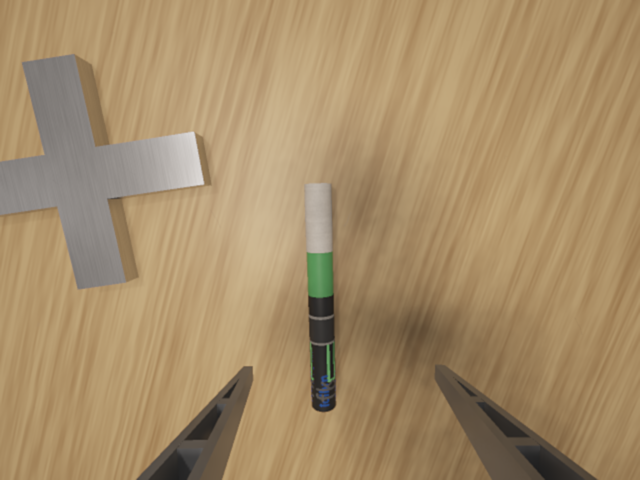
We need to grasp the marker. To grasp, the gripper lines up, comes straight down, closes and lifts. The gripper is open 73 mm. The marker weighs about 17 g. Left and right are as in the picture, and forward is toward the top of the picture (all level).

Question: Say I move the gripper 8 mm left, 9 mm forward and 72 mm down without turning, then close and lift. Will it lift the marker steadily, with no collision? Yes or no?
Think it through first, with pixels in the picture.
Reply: Open fingertips: (263, 297) and (381, 296)
Their height above the table: 7 mm
Way in: clear.
The fingers overlap it by 9 mm from their tips.
Width at the pads: 15 mm
Once gripped, the pads press on it head-on.
Weight: about 17 g
Center of mass: (320, 298), 0 mm horizontally from the middle of where it's gripped
The pads can hold that.
Answer: Yes

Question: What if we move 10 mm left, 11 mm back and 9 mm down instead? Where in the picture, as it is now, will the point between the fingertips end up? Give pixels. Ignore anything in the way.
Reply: (319, 385)

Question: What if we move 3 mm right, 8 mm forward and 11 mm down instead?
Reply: (350, 341)

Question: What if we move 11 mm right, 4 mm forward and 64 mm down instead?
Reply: (354, 310)

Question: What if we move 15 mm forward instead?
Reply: (344, 336)
